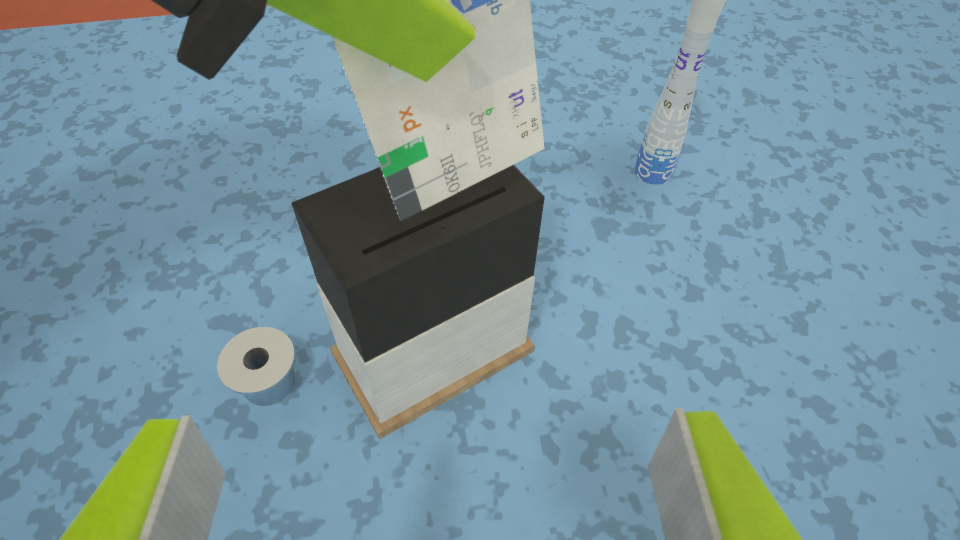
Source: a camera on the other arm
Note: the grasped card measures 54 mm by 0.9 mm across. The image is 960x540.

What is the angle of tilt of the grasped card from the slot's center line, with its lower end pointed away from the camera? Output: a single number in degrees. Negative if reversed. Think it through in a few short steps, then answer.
Lower end at (474, 183)
30 mm back along its center line: (456, 106)
If it were straight, that would be at (474, 108)
The difference has a component of 2.7 px further from the camera
At about 2.19 px/mm, that's 2.7 / 2.19 = 1.2 mm
Its top leans asin(1.2 / 30) = 2° that way, so its lower end points nearer to the camera
Answer: -2
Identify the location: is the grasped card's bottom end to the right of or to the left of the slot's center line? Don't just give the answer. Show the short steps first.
Lower end at (474, 183), slot at (437, 219)
Gap along the axis ≈ 12.1 mm
Pushed straight in, it lands at (473, 209)
Its miss has a component of 36.9 px to the right
Scale that way ≈ 2.95 px/mm
Offset = 36.9 / 2.95 = 12.5 mm
Answer: right
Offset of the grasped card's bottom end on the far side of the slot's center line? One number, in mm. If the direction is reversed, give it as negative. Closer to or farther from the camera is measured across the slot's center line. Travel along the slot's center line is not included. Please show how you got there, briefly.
Lower end at (474, 183), slot at (437, 219)
Gap along the axis ≈ 12.1 mm
Pushed straight in, it lands at (473, 209)
Its miss has a component of 9.3 px further from the camera
Scale that way ≈ 2.17 px/mm
Offset = 9.3 / 2.17 = 4.3 mm
Answer: 4.3
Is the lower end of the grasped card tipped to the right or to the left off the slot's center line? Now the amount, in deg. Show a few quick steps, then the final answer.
Lower end at (474, 183)
30 mm back along its center line: (456, 106)
If it were straight, that would be at (474, 108)
The difference has a component of 17.8 px to the left
At about 3.48 px/mm, that's 17.8 / 3.48 = 5.1 mm
Its top leans asin(5.1 / 30) = 10° that way, so its lower end points to the right
Answer: right, 10 degrees
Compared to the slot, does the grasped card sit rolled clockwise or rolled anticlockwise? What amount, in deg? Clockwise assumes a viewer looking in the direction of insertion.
clockwise, 3 degrees
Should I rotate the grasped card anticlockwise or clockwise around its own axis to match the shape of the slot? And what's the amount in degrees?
anticlockwise, 3 degrees
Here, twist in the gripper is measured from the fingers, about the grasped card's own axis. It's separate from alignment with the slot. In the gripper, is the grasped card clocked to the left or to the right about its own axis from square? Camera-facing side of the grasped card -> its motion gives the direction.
right
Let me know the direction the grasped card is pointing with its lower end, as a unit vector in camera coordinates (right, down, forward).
[0.16, 0.63, 0.76]
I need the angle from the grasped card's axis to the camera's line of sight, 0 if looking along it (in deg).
48 degrees
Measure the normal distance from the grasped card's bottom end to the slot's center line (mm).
13.2 mm
